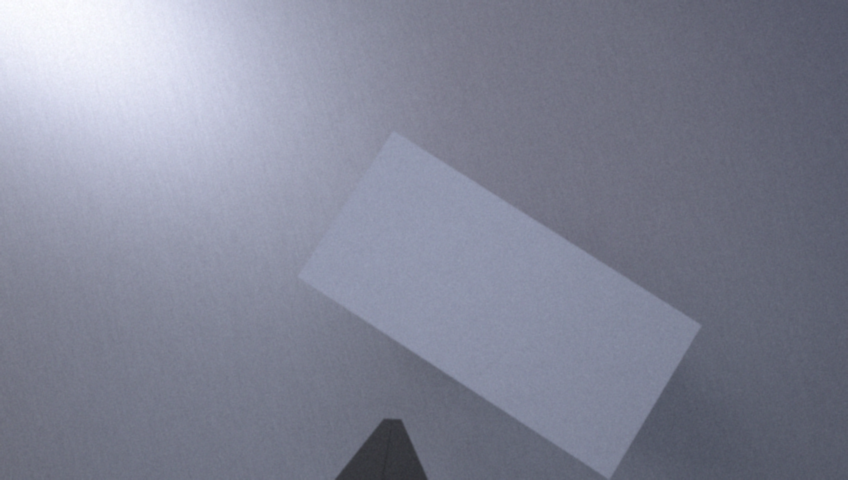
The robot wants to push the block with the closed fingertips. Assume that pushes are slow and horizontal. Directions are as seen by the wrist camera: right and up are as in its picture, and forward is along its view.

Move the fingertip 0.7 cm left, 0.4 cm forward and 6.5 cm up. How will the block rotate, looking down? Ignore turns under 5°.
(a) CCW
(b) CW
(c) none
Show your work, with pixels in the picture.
The push goes from [392, 427] to [376, 258].
In the picture, it goes mostly up.
The center of mass is at [483, 293].
The push's line passes left of the center of mass.
Pushing up, left of the center of mass, turns it clockwise.
Answer: b
